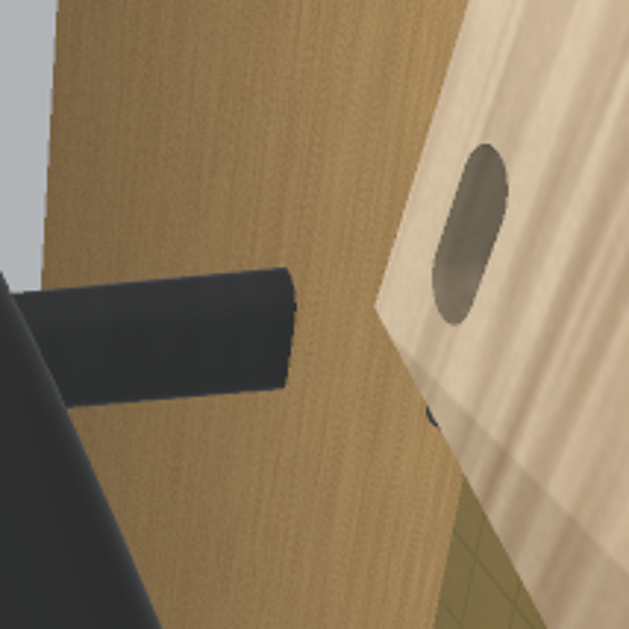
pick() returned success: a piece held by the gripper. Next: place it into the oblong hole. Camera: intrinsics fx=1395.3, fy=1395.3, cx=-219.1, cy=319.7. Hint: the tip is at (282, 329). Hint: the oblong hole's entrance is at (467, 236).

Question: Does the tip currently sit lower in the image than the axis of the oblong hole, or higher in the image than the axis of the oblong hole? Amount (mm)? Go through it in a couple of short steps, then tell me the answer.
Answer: Tip at (282, 329), oblong hole at (467, 236)
Gap along the axis ≈ 2.0 mm
Pushed straight in, it lands at (307, 329)
Its miss has a component of 87.8 px toward the bottom of the picture
Scale that way ≈ 14.27 px/mm
Offset = 87.8 / 14.27 = 6.2 mm
Final answer: 6.2 mm lower
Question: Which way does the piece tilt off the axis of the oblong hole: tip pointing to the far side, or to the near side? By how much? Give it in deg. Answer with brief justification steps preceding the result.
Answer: If it were straight, the piece would be seen about 71° from end-on
It's seen about 75° from end-on
Its back end leans 75 - 71 = 4° to the far side, so its tip points to the near side
Final answer: 4° to the near side
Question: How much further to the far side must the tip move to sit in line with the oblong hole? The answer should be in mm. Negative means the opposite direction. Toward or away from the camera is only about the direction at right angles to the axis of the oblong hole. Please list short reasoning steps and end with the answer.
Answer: Tip at (282, 329), oblong hole at (467, 236)
Gap along the axis ≈ 2.0 mm
Pushed straight in, it lands at (307, 329)
Its miss has a component of 158.1 px to the far side
Scale that way ≈ 5.9 px/mm
Offset = 158.1 / 5.9 = 26.8 mm
Final answer: -26.8
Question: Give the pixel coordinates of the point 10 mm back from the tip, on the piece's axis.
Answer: (155, 341)
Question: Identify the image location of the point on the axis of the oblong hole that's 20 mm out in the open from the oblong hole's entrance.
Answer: (136, 242)
